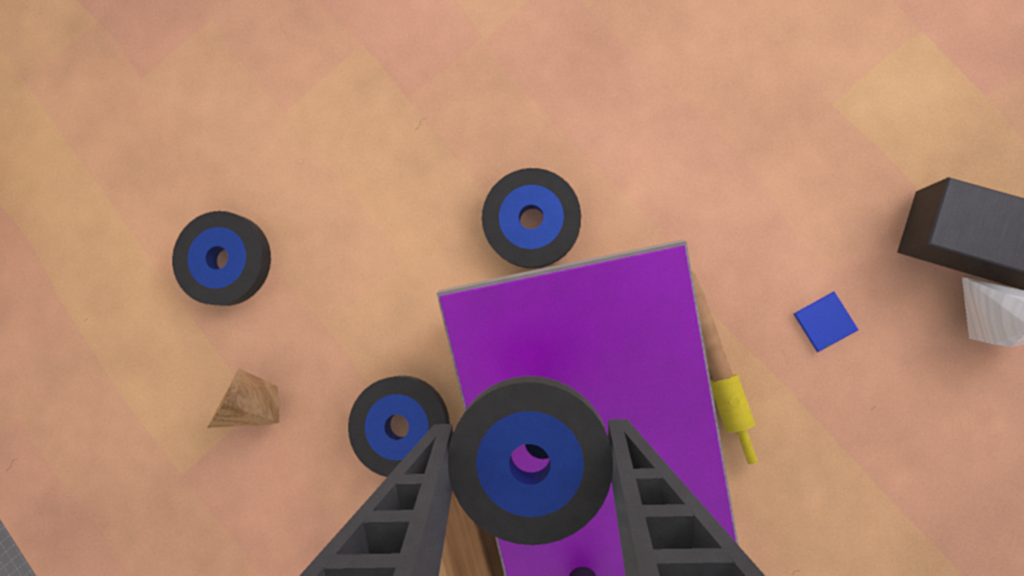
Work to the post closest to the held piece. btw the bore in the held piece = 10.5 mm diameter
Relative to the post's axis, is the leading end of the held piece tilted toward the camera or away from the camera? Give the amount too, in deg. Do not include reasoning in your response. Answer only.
7.1° away
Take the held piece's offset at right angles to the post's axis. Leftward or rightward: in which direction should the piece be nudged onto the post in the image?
Rightward
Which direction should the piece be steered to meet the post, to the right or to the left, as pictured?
It should be steered to the right.
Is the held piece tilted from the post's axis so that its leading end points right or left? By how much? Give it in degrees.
0.8° right
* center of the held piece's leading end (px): (530, 452)
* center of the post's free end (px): (542, 442)
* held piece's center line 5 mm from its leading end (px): (530, 459)
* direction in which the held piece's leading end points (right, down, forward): [0.06, -0.05, 1.00]
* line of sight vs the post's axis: 24.1°
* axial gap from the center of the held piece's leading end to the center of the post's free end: 6 mm
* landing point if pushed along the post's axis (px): (531, 443)
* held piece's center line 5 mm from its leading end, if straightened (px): (530, 461)
